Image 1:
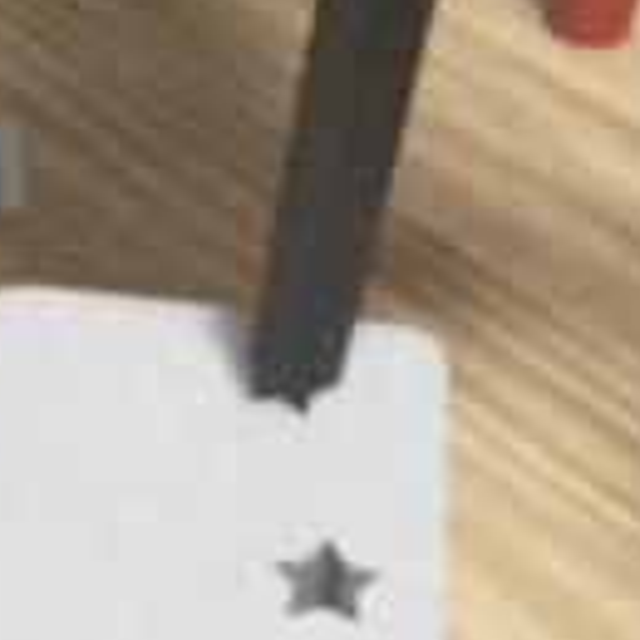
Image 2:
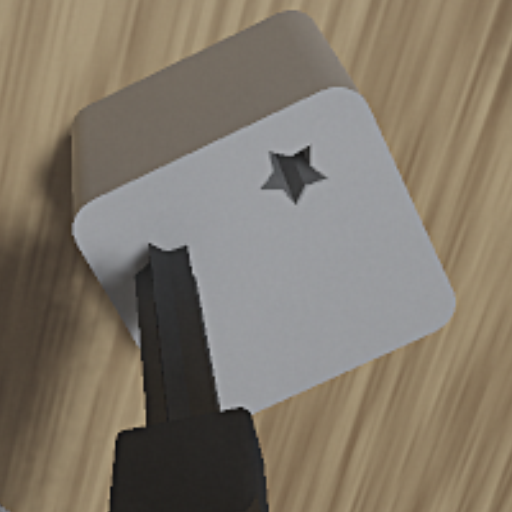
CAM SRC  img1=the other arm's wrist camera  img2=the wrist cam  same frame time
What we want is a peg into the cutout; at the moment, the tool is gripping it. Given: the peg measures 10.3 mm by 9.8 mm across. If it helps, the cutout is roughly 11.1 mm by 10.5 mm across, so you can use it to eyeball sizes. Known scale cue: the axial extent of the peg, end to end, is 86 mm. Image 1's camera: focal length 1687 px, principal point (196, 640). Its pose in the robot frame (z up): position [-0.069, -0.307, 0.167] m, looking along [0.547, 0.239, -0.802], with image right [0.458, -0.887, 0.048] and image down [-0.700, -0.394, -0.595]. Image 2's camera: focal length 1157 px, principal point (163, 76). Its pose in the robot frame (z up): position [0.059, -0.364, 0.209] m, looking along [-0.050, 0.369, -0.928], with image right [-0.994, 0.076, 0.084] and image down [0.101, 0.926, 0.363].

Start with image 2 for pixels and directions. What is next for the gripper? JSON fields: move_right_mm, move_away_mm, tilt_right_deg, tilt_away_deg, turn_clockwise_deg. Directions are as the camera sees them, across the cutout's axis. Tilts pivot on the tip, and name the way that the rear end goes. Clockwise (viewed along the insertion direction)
{"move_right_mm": 24.3, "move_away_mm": -10.0, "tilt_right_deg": 0, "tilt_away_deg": 4, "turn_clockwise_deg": -12}
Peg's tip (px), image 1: (289, 383)
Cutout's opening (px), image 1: (325, 580)
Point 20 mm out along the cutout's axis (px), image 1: (350, 437)
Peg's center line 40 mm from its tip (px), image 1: (360, 59)
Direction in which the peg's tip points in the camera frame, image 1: [-0.11, 0.58, 0.81]
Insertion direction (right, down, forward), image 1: [-0.05, 0.60, 0.80]
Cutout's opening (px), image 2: (292, 174)
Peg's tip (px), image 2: (166, 266)
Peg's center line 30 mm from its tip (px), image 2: (179, 364)
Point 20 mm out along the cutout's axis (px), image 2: (318, 234)
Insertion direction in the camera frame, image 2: [-0.08, -0.36, 0.93]
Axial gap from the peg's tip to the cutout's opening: 0.4 mm
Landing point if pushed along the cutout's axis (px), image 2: (165, 265)
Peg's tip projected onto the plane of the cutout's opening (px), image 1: (288, 386)

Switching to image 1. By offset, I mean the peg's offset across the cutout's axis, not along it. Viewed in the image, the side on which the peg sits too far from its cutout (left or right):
Left

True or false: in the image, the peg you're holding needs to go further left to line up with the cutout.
False
